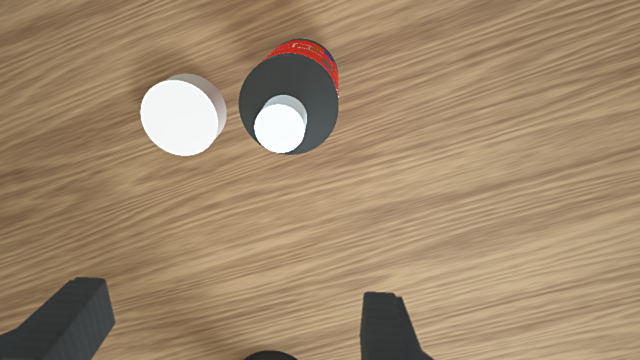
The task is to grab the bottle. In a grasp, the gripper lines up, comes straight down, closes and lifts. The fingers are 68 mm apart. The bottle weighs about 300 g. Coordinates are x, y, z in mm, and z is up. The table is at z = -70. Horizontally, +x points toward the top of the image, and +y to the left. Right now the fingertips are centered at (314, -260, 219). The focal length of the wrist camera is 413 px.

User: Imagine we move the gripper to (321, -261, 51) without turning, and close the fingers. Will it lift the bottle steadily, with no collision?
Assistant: Yes

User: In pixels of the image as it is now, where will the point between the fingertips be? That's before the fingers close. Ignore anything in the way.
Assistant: (295, 115)

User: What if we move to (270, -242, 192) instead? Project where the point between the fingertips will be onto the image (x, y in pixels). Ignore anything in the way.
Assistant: (213, 347)

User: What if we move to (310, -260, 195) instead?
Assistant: (253, 267)

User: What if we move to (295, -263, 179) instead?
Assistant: (271, 273)

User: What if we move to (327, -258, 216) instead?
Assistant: (226, 263)

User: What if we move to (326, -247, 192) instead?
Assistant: (209, 220)
